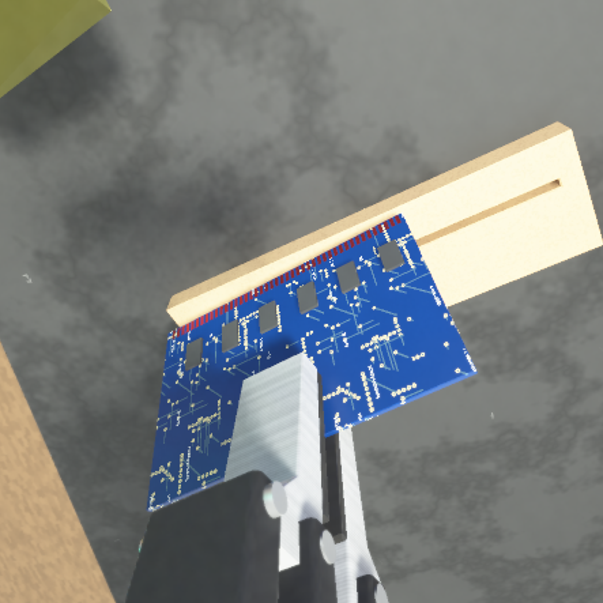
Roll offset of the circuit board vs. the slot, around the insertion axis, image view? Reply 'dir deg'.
ccw 4
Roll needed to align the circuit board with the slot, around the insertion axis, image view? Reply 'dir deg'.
cw 4
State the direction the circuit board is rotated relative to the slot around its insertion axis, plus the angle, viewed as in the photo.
counterclockwise, 4°
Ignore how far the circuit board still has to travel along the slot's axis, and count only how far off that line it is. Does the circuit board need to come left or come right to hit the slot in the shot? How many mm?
Right, 48.5 mm
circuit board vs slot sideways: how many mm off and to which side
48.5 mm, left
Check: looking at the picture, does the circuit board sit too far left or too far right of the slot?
Too far left
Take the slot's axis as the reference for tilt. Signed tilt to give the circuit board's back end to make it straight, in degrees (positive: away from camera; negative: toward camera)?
-13°
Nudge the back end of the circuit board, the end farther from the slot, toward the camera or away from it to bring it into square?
Toward the camera
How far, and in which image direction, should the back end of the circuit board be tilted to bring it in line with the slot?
5° to the left
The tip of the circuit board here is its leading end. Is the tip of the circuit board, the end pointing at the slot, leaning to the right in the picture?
No
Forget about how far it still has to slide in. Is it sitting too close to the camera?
No
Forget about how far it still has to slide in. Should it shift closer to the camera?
Yes
